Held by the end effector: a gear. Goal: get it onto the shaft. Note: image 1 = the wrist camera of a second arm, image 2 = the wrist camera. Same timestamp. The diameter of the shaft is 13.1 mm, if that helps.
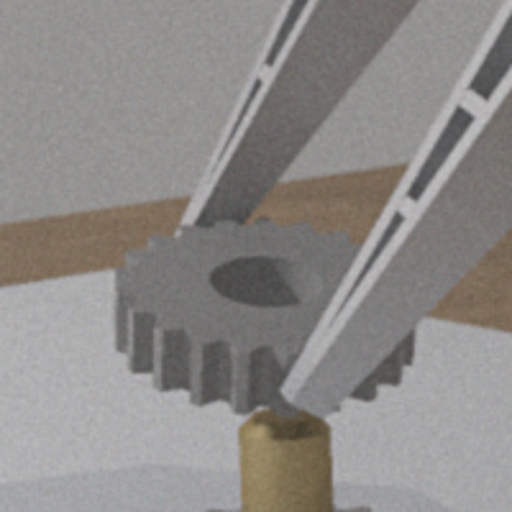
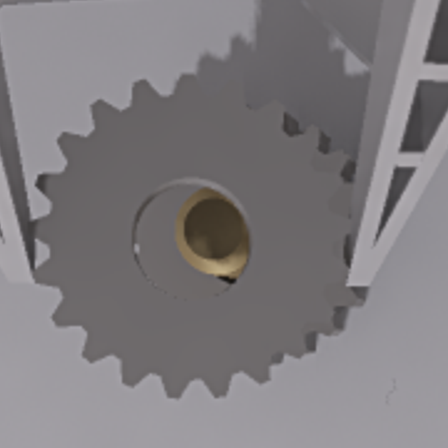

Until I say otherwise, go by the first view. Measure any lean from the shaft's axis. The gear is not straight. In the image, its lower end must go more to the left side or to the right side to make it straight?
right
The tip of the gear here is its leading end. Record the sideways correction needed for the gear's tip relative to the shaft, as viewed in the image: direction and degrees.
Right, 4.8°
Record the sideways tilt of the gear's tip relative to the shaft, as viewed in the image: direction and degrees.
Left, 4.8°
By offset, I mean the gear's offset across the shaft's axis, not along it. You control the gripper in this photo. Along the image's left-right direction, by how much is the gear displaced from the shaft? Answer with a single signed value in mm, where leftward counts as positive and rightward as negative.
+2.5 mm
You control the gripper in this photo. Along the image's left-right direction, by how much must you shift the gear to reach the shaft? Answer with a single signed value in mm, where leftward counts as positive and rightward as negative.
-2.5 mm
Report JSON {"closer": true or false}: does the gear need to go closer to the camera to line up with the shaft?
{"closer": false}
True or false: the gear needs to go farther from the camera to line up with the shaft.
True
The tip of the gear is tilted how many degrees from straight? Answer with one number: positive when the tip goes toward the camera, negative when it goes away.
-16.3°
